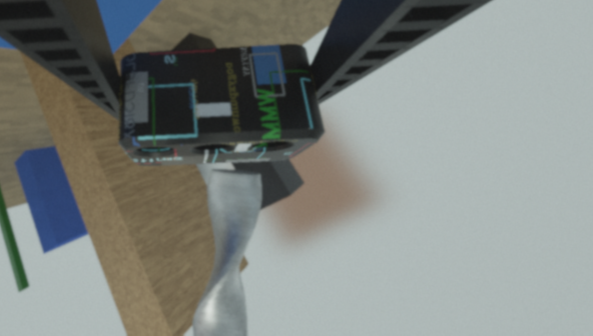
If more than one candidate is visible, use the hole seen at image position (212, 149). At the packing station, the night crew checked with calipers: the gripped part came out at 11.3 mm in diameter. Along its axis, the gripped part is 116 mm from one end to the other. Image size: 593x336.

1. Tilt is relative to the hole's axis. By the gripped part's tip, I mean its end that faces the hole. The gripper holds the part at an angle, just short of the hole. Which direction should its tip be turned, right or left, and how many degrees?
Left, 11.5 degrees
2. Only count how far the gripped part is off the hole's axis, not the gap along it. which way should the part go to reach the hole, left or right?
left
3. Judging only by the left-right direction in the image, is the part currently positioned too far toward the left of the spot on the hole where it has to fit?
No
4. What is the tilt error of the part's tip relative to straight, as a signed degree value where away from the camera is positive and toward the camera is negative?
-18.1°
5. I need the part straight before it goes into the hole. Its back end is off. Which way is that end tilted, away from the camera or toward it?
Away from the camera.
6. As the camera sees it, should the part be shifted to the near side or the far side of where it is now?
the far side
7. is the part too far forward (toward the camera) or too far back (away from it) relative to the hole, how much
too far forward, 30 mm
